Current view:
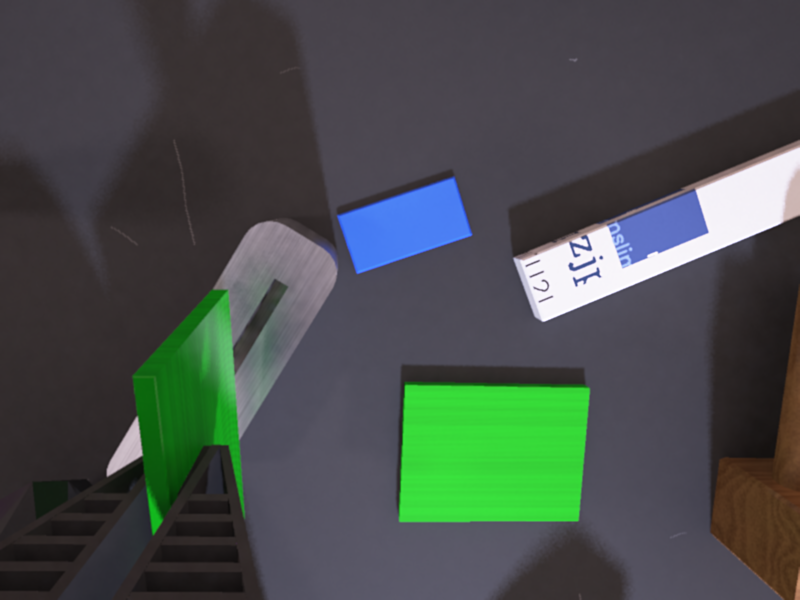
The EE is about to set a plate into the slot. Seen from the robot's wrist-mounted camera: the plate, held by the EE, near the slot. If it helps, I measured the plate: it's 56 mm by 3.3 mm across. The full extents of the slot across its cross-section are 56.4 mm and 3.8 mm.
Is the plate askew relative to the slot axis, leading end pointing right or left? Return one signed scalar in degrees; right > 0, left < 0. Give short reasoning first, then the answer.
Leading end at (229, 409)
10 mm back along its center line: (217, 432)
If it were straight, that would be at (221, 425)
The difference has a component of 3.6 px left
At about 4.94 px/mm, that's 3.6 / 4.94 = 0.7 mm
Its rear end leans asin(0.7 / 10) = 4° that way, so its leading end points right
So: 4
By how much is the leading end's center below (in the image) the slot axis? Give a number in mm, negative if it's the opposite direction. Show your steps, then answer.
Leading end at (229, 409), slot at (220, 383)
Gap along the axis ≈ 11.1 mm
Pushed straight in, it lands at (238, 395)
Its miss has a component of 12.4 px down in the image
Scale that way ≈ 4.07 px/mm
Offset = 12.4 / 4.07 = 3.0 mm
So: 3.0
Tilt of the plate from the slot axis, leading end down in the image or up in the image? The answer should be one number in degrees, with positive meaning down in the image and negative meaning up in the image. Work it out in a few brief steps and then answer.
Leading end at (229, 409)
10 mm back along its center line: (217, 432)
If it were straight, that would be at (221, 425)
The difference has a component of 7.6 px down in the image
At about 4.65 px/mm, that's 7.6 / 4.65 = 1.6 mm
Its rear end leans asin(1.6 / 10) = 9° that way, so its leading end points up in the image
So: -9
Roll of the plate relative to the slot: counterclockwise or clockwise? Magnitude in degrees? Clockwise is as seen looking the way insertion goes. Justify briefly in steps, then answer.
Across its leading end, its midline runs from (222, 409) to (237, 410)
Matched to the slot, that would run from (223, 406) to (236, 413)
So it's rolled about 32° counterclockwise
So: 32° counterclockwise
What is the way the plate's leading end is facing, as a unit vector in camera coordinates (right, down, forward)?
[-0.01, -0.31, 0.95]
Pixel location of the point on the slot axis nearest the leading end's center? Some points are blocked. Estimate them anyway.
(210, 397)
